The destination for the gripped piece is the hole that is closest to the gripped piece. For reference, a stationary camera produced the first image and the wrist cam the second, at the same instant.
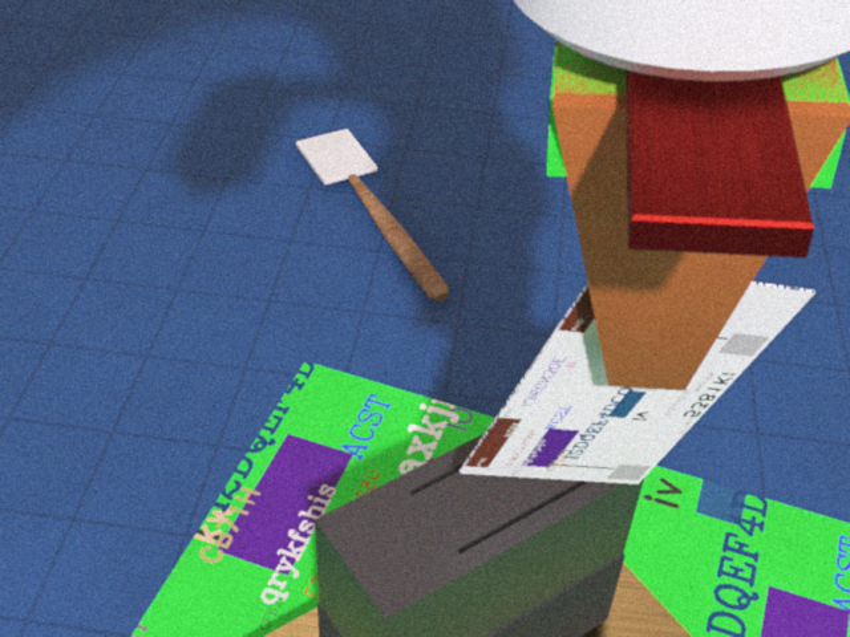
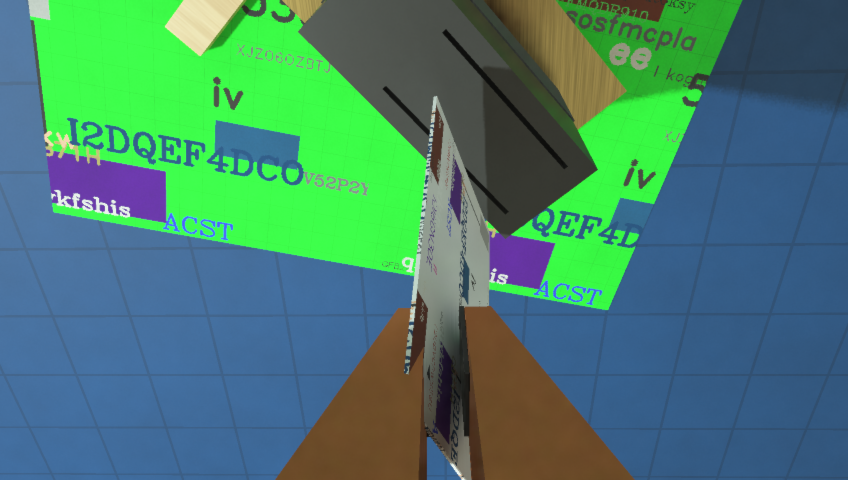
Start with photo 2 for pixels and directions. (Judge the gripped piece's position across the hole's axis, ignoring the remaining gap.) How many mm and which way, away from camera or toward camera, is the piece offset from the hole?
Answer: 2.4 mm away from the camera.
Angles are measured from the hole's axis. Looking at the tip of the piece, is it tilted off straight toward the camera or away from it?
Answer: Toward
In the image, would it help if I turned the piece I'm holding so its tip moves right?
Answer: No
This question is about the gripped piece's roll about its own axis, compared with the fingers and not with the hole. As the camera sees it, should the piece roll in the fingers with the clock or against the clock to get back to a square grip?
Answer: with the clock
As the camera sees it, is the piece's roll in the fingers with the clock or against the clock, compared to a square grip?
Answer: against the clock
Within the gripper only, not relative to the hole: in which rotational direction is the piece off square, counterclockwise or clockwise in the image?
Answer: Counterclockwise
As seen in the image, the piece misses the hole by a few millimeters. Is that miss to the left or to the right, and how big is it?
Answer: To the right, 4.3 mm
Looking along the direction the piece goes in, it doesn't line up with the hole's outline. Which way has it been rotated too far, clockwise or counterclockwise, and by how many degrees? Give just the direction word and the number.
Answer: clockwise 25
